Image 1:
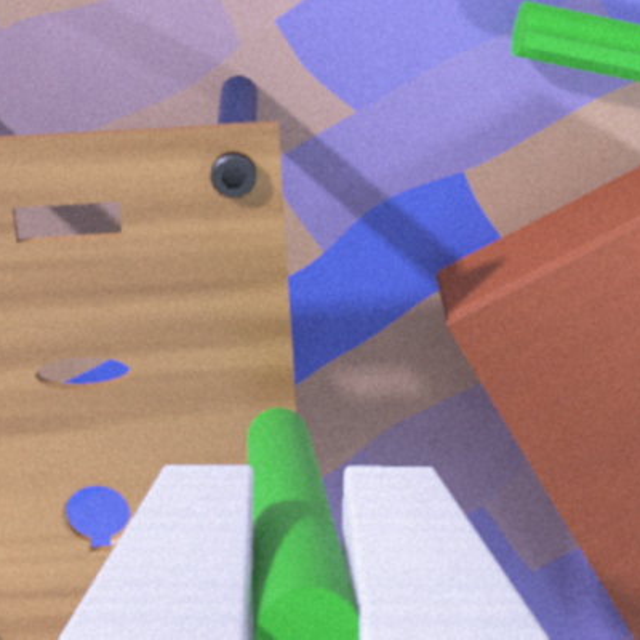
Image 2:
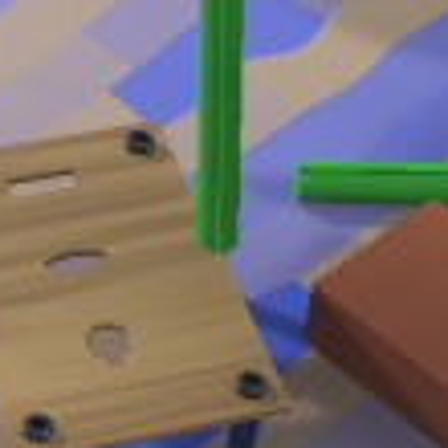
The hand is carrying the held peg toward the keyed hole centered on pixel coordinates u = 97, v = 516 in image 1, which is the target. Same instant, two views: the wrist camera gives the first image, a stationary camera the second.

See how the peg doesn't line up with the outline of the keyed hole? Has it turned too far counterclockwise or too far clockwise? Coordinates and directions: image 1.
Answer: clockwise
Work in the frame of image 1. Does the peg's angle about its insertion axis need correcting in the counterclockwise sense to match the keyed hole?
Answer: Yes.
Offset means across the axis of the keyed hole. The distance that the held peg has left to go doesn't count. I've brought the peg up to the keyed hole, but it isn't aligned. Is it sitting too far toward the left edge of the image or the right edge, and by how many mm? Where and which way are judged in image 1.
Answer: The right edge, 20.8 mm
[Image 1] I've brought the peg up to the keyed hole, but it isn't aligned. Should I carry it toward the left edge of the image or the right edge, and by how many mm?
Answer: The left edge, 20.8 mm
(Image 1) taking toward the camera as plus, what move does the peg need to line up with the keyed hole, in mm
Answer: -16.1 mm
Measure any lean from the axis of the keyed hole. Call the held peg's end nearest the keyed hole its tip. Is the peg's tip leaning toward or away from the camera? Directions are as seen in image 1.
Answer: It's leaning away from the camera.
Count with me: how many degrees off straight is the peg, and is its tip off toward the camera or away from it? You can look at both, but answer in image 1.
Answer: 21 degrees, away from the camera.
